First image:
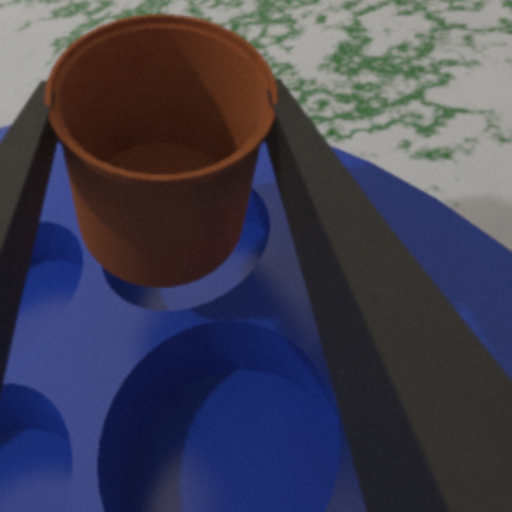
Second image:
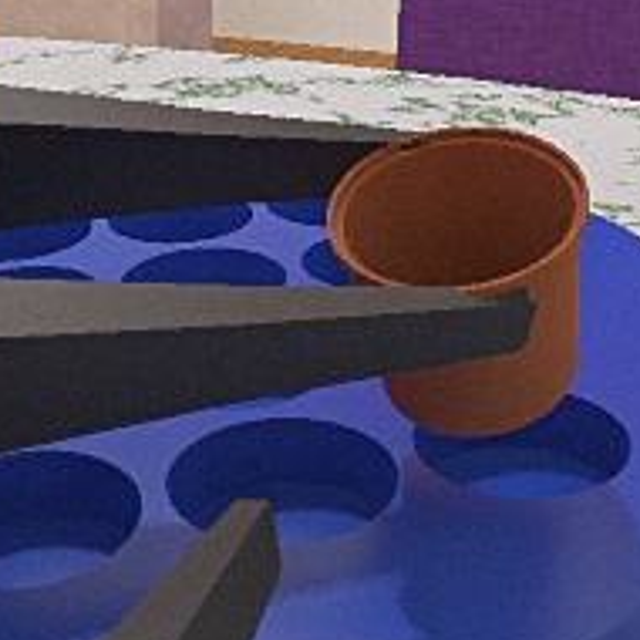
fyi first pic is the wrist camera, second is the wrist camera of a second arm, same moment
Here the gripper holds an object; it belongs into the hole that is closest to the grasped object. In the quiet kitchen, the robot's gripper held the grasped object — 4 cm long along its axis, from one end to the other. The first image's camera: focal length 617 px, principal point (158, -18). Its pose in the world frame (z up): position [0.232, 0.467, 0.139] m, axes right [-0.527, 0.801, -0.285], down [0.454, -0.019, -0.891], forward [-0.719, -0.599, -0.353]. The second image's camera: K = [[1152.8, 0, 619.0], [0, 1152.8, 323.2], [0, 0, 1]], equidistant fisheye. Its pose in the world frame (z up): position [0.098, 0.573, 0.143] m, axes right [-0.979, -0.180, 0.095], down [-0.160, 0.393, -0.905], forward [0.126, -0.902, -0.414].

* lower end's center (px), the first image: (160, 207)
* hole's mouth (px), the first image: (183, 233)
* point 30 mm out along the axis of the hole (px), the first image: (150, 141)
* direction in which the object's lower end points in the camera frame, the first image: [0.00, 0.82, 0.57]
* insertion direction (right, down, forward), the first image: [0.29, 0.89, 0.35]
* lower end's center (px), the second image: (478, 360)
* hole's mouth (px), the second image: (521, 437)
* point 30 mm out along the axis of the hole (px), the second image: (530, 303)
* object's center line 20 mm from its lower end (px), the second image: (468, 285)
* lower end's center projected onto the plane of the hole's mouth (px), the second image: (475, 441)
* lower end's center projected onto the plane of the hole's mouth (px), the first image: (182, 264)
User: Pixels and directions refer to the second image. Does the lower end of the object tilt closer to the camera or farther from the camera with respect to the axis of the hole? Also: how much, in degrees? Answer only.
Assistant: 19.8 deg farther
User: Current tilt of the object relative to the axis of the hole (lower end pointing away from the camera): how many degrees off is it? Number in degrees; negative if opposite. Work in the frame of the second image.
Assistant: 19.8
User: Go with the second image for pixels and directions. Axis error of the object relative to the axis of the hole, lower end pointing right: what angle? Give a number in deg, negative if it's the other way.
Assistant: 7.0
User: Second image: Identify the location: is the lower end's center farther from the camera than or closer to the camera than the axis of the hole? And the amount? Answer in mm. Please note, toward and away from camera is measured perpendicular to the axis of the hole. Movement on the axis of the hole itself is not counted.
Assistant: 2.4 mm closer
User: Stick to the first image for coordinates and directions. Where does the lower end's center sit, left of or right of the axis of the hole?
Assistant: left
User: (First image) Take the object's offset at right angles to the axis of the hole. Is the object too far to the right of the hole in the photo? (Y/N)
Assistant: N
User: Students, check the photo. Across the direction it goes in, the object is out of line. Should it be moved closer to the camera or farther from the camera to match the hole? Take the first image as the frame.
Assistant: Farther
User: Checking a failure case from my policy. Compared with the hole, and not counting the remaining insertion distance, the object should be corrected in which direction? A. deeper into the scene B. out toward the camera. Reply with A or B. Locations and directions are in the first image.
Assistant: A
